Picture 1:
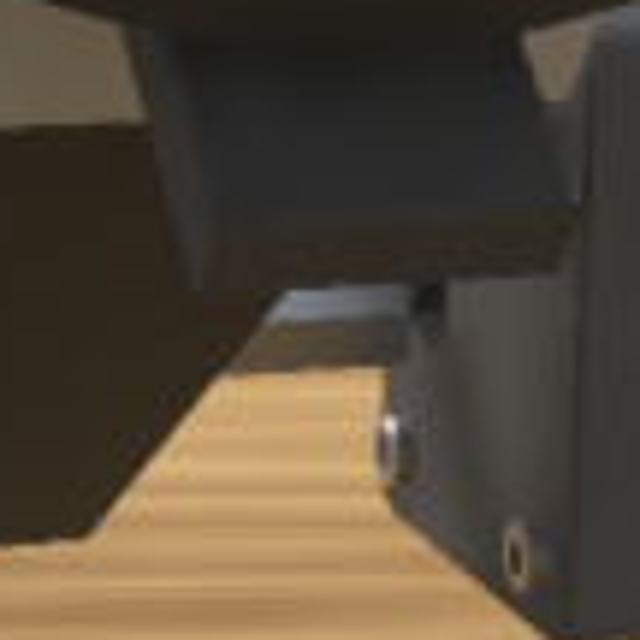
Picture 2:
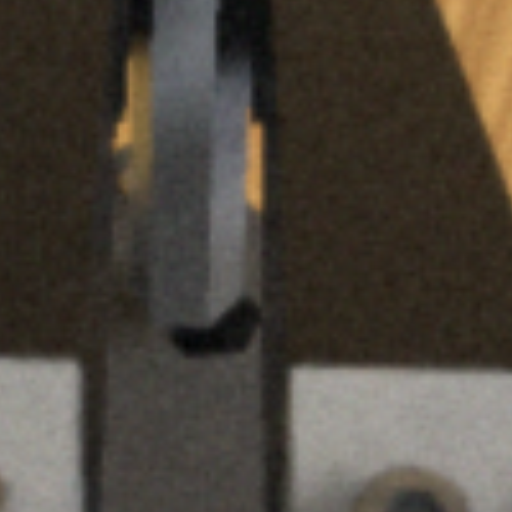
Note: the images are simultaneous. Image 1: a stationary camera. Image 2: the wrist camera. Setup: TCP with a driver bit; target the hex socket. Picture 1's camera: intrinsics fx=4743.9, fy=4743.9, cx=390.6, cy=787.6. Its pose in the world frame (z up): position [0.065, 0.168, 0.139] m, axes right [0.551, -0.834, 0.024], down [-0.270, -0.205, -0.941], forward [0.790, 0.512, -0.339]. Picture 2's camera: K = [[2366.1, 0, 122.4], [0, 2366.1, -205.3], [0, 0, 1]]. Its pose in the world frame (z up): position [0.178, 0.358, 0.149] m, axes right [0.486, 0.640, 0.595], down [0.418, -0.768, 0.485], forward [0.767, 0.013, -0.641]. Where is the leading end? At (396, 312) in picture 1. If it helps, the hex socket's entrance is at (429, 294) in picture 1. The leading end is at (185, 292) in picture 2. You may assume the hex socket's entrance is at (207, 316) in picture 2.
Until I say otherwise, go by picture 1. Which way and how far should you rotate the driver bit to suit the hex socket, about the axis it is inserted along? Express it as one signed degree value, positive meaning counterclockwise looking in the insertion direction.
+16°
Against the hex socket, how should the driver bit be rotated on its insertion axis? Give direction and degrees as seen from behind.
Anticlockwise 16°
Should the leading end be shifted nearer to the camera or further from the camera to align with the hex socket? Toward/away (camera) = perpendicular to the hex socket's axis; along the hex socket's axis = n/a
further
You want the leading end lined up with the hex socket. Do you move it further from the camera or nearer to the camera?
further
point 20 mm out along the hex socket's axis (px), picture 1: (142, 312)
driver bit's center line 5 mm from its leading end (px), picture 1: (325, 317)
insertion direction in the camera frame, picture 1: [0.94, -0.09, 0.32]
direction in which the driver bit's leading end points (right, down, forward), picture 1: [0.94, -0.09, 0.32]
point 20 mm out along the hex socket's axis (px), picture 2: (213, 115)
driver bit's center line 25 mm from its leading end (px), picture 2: (190, 31)
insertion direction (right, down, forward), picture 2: [0.00, 0.80, 0.60]
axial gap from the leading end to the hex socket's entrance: 2.8 mm
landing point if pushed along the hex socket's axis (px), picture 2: (185, 318)
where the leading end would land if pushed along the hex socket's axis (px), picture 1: (436, 310)
